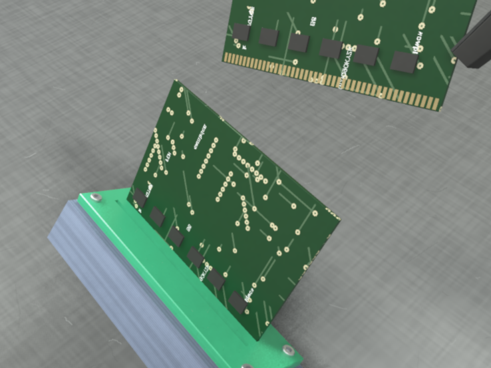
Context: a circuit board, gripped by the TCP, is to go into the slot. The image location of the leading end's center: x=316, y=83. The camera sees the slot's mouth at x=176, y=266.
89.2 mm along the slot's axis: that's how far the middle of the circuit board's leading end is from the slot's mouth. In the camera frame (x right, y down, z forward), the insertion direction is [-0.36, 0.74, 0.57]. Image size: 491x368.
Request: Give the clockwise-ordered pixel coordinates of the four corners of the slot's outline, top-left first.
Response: x=117, y=202, x=120, y=202, x=246, y=341, x=242, y=342

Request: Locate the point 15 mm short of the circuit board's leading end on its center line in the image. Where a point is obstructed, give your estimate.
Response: x=326, y=41

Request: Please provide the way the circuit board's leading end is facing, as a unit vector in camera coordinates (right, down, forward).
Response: [-0.15, 0.91, 0.39]

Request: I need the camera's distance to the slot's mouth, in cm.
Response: 25.2 cm

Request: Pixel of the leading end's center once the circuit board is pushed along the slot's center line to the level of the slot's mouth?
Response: x=219, y=258

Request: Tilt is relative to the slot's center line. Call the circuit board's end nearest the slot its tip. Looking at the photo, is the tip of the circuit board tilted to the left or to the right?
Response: To the right.

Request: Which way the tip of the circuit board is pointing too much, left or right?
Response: It points too much to the right.

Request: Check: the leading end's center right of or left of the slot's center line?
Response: Right

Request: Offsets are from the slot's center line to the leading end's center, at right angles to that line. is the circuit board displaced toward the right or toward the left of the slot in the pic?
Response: toward the right

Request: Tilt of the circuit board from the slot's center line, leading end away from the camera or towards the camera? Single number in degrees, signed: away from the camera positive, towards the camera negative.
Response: -10

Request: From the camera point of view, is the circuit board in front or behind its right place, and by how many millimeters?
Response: Behind, 21.2 mm
